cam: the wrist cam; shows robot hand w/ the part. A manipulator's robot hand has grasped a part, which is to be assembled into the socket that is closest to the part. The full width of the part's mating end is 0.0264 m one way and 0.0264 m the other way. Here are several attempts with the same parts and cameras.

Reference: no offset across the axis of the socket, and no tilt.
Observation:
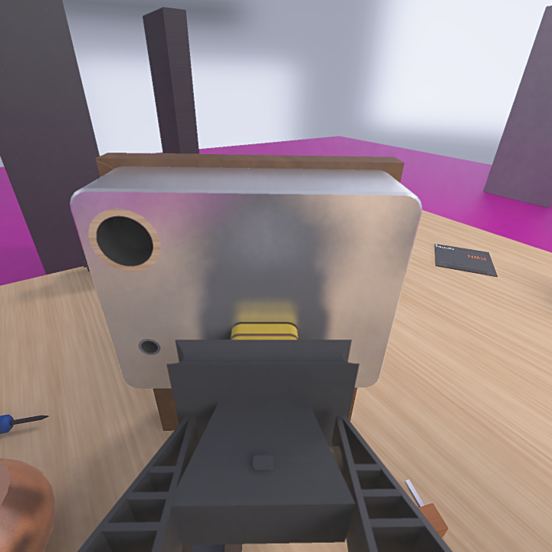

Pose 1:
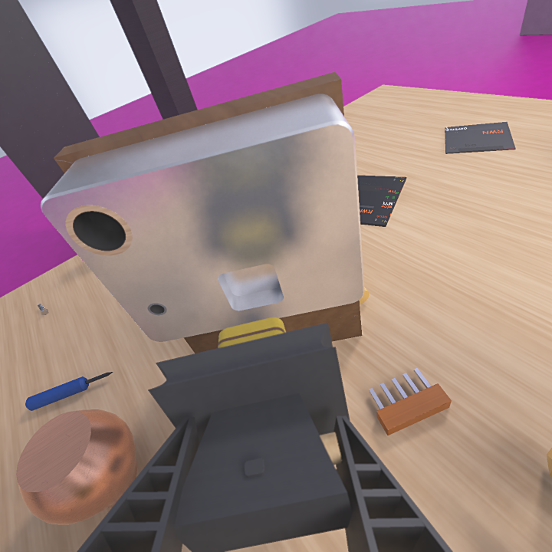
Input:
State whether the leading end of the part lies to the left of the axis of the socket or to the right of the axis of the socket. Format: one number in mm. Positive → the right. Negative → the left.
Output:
+1
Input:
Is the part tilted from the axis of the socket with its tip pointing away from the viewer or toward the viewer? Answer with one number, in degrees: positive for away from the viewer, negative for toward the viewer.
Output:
+10
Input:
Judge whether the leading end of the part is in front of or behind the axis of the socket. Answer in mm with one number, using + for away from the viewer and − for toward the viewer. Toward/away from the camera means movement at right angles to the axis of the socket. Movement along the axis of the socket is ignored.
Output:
+4
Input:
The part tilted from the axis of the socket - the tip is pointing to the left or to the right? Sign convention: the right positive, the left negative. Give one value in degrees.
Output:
0
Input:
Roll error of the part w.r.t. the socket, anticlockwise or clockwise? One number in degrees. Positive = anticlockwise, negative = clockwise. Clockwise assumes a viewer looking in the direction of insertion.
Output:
0
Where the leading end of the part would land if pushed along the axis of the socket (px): (255, 293)
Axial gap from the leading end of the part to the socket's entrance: 29 mm

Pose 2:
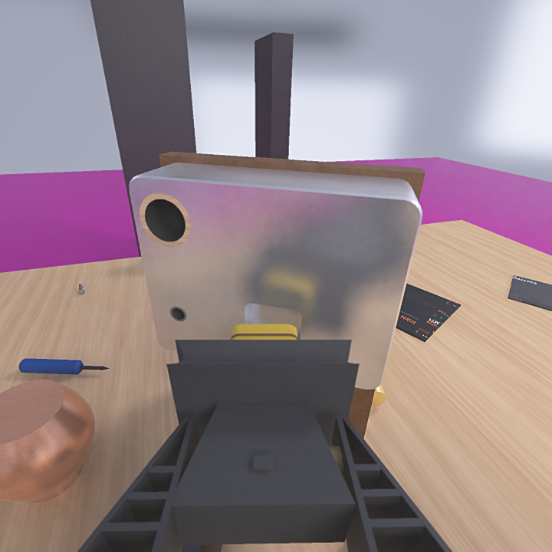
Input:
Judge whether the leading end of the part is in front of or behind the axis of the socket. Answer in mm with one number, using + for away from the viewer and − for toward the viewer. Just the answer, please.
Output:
-3
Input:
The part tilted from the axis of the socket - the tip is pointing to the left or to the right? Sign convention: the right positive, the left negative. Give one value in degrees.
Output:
-15
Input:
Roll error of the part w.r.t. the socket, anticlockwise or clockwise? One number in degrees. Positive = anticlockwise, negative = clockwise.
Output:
0
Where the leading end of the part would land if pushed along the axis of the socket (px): (273, 325)
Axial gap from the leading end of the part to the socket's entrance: 15 mm

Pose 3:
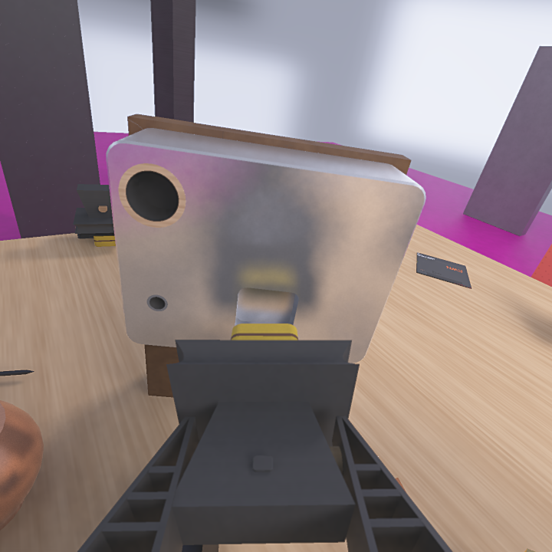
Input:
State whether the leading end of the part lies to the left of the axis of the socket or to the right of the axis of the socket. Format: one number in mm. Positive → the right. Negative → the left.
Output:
0
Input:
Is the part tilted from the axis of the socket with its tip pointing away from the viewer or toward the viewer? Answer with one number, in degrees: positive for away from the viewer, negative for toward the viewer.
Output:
0
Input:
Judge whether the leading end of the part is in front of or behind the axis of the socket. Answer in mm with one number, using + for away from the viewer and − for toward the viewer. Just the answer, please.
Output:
+5
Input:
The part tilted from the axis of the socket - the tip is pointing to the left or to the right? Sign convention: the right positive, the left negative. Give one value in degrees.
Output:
0
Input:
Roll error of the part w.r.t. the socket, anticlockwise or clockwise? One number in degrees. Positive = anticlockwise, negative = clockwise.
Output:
+7
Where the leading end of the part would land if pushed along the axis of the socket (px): (265, 323)
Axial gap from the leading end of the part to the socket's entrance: 15 mm

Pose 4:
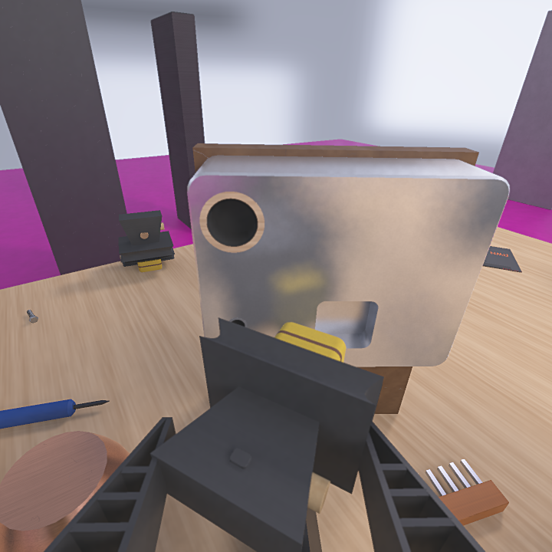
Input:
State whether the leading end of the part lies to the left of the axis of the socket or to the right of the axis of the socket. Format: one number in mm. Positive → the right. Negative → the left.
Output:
-16
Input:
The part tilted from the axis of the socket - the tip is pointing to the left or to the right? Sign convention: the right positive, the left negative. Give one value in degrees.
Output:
+28
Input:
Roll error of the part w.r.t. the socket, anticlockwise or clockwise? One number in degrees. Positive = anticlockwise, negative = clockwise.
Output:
0
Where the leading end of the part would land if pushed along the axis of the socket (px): (308, 329)
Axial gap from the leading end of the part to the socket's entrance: 15 mm

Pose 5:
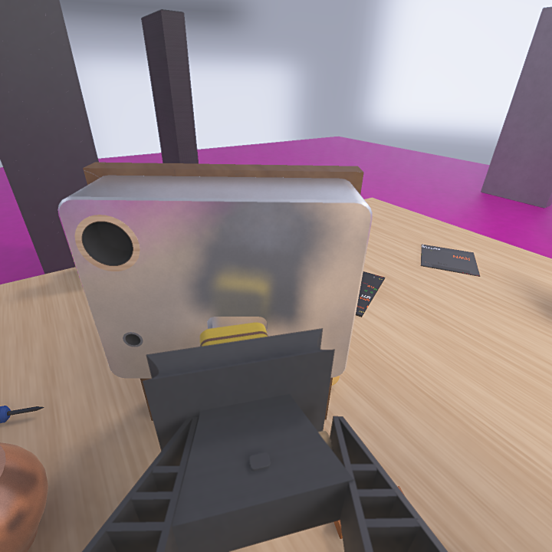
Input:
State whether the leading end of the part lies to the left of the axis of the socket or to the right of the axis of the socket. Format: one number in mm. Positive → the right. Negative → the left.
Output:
-1
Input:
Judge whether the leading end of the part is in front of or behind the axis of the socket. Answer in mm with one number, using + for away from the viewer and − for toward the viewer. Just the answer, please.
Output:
-6
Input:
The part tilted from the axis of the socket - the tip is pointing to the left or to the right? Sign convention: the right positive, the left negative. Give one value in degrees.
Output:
-13
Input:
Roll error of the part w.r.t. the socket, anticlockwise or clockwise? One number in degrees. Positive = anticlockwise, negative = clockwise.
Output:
0
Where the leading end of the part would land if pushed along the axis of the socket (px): (236, 328)
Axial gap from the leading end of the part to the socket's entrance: 13 mm

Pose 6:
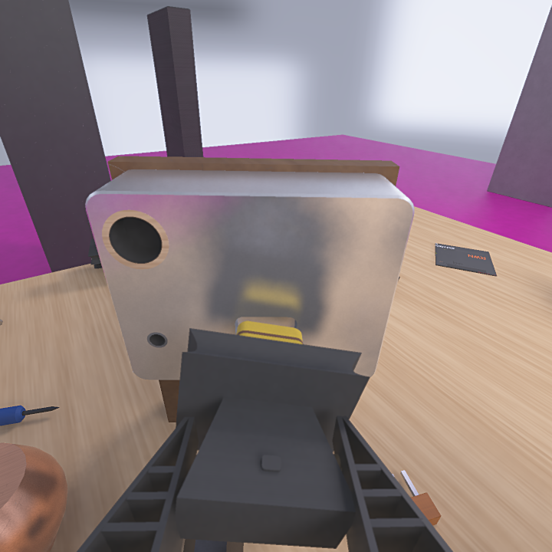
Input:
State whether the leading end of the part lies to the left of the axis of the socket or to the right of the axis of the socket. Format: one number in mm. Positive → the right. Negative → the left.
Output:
0
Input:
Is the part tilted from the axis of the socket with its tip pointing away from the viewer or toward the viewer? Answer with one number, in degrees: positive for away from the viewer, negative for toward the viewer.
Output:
0
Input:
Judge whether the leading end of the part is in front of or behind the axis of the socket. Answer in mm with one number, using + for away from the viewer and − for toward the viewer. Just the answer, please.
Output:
-3
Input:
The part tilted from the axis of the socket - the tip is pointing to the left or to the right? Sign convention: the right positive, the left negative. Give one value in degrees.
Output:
-1
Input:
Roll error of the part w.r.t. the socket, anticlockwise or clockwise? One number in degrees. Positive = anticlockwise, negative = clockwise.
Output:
-11
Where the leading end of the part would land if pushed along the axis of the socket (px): (265, 335)
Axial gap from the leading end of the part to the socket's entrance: 7 mm

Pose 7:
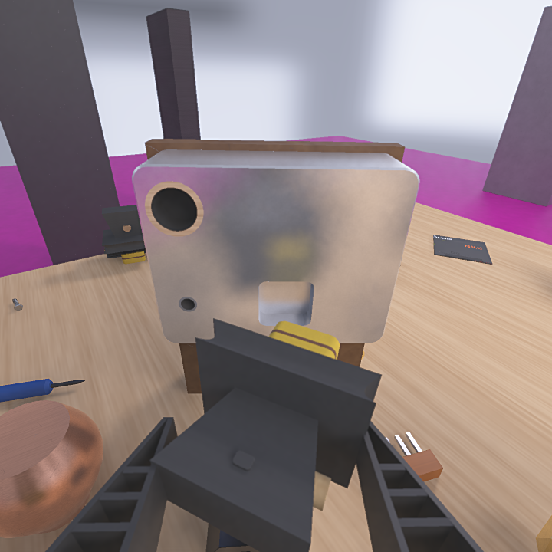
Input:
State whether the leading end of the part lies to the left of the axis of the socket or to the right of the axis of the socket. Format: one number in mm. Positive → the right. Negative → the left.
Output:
+7
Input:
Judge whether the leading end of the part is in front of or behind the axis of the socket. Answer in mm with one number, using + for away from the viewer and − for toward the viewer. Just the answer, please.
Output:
+1
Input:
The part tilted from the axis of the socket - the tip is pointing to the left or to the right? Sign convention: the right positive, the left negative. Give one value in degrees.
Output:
+24
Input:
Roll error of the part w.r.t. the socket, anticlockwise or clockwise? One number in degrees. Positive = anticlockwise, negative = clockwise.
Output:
-2
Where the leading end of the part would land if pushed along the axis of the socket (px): (299, 305)
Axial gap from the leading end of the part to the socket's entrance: 32 mm
